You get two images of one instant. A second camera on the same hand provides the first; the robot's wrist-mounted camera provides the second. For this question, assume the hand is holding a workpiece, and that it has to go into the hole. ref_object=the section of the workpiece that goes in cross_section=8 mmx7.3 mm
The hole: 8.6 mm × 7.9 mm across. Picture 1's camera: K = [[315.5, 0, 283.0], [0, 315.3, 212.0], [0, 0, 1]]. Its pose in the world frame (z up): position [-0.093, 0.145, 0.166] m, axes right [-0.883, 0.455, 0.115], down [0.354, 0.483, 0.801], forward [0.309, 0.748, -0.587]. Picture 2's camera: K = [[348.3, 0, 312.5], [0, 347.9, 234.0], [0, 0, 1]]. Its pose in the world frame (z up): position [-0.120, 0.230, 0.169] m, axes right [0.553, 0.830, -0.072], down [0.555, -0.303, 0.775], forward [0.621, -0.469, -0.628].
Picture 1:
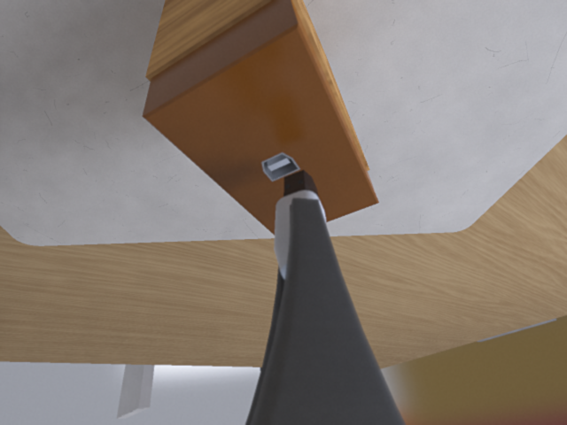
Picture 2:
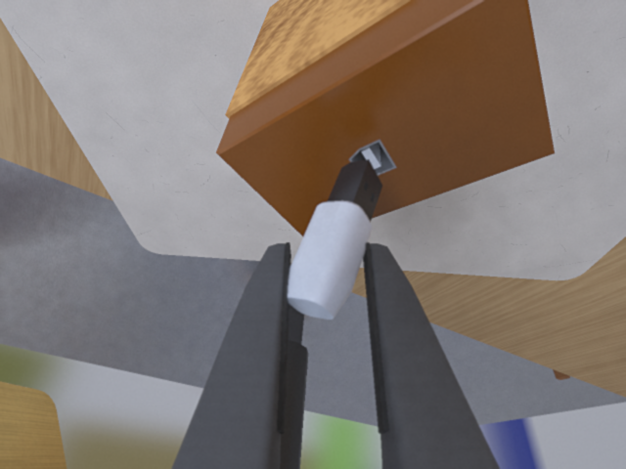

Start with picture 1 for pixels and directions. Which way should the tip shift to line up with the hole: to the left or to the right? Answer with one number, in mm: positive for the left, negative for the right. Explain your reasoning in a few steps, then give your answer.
Tip at (298, 183), hole at (279, 166)
Gap along the axis ≈ 9.5 mm
Pushed straight in, it lands at (294, 159)
Its miss has a component of 16.0 px to the right
Scale that way ≈ 3.44 px/mm
Offset = 16.0 / 3.44 = 4.7 mm
Final answer: 4.7

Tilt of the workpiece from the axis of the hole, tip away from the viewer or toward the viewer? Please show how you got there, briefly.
If it were straight, the workpiece would be seen about 49° from end-on
It's seen about 32° from end-on
Its tail end leans 49 - 32 = 17° toward the viewer, so its tip points away from the viewer
Final answer: away

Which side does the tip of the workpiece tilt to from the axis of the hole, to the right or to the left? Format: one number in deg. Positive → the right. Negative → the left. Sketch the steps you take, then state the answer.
Tip at (298, 183)
10 mm back along its center line: (300, 205)
If it were straight, that would be at (304, 213)
The difference has a component of 3.2 px to the left
At about 4.03 px/mm, that's 3.2 / 4.03 = 0.8 mm
Its tail end leans asin(0.8 / 10) = 5° that way, so its tip points to the right
Final answer: 5

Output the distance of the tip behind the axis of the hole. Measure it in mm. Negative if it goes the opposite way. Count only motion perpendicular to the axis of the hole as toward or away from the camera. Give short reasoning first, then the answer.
Picture 1: tip at (298, 183), hole at (279, 166)
Picture 2: tip at (361, 173), hole at (371, 161)
Let g be the gap along the axis, d the offset away from picture 1's camera, and s the offset to the right in picture 1
s ≈ 4.7 mm
In picture 1 it looks 5.3 mm out along the axis: 0.72 g + 0.7 d - 0.02 s = 5.3
In picture 2 it looks -2.3 mm across the axis (right is positive): 1.0 d - 0.07 s = -2.3
Solving: g = 9.4 mm, d = -2.0 mm
Final answer: -2.0
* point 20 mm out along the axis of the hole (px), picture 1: (287, 222)
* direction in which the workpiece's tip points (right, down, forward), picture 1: [0.01, -0.60, 0.80]
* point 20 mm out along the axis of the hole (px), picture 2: (374, 222)
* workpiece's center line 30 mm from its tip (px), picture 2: (314, 295)
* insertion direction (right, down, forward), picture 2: [0.07, -0.77, 0.63]
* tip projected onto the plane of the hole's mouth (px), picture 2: (360, 147)

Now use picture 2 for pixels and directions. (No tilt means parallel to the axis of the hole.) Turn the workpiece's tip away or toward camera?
away
